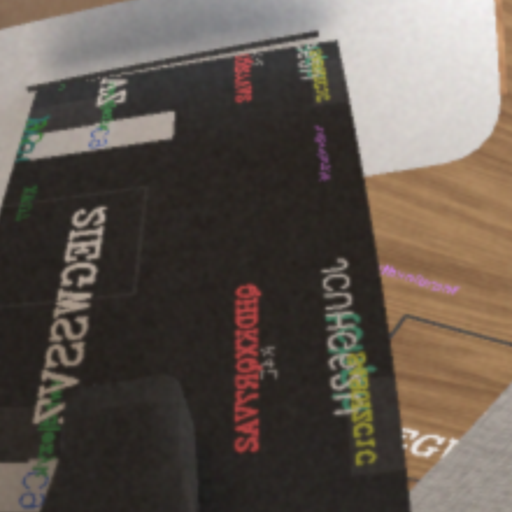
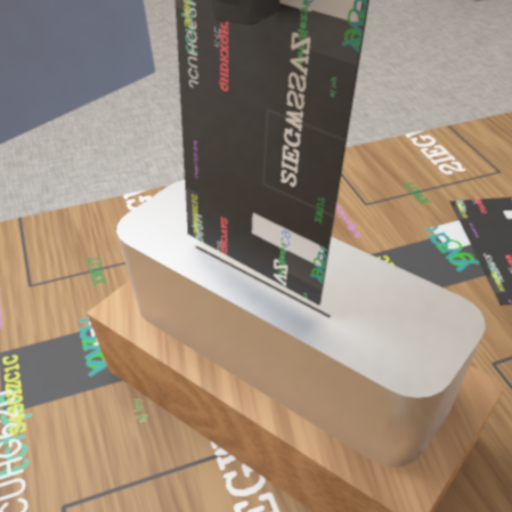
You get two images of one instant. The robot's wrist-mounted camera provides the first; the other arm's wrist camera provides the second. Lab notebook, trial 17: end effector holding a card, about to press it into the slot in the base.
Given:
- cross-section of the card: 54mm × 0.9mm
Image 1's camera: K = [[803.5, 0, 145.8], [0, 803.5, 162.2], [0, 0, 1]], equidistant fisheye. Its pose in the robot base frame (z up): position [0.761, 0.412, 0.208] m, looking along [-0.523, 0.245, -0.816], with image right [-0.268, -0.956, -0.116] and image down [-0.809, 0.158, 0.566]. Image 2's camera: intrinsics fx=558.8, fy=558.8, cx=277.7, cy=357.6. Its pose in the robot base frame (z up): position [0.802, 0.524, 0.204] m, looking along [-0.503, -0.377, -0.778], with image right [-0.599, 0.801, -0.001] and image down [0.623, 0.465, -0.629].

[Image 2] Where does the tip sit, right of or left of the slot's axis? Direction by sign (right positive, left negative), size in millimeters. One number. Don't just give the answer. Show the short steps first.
Tip at (250, 267), slot at (259, 279)
Gap along the axis ≈ 3.5 mm
Pushed straight in, it lands at (250, 276)
Its miss has a component of 8.3 px left
Scale that way ≈ 3.14 px/mm
Offset = 8.3 / 3.14 = 2.6 mm
Answer: -2.6
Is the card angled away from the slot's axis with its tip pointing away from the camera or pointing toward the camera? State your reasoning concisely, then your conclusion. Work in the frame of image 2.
If it were straight, the card would be seen about 48° from end-on
It's seen about 54° from end-on
Its rear end leans 54 - 48 = 6° away from the camera, so its tip points toward the camera
Answer: Toward
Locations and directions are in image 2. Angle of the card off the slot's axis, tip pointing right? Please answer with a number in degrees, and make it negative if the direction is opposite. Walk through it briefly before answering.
Tip at (250, 267)
50 mm back along its center line: (256, 105)
If it were straight, that would be at (241, 114)
The difference has a component of 15.4 px right
At about 4.02 px/mm, that's 15.4 / 4.02 = 3.8 mm
Its rear end leans asin(3.8 / 50) = 4° that way, so its tip points left
Answer: -4
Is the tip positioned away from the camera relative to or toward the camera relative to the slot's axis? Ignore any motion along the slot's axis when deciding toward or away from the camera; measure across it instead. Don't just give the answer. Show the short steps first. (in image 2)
Image 2: tip at (250, 267), slot at (259, 279)
Image 1: tip at (182, 65), slot at (167, 61)
Let g be the gap along the axis, d the offset away from image 2's camera, and s the offset to the right in image 2
s ≈ -2.7 mm
In image 2 it looks 3.8 mm out along the axis: 0.73 g + 0.68 d + 0.01 s = 3.8
In image 1 it looks 2.8 mm across the axis (right is positive): 0.91 d - 0.42 s = 2.8
Solving: g = 3.5 mm, d = 1.8 mm
Answer: Away
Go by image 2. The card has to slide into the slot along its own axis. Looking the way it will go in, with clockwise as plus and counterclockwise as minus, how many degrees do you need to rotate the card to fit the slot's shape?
-2°
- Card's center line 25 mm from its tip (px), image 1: (175, 161)
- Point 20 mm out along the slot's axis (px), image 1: (155, 120)
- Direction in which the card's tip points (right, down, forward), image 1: [0.08, -0.66, 0.75]
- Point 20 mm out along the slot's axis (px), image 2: (257, 228)
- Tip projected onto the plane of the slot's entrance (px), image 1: (184, 56)
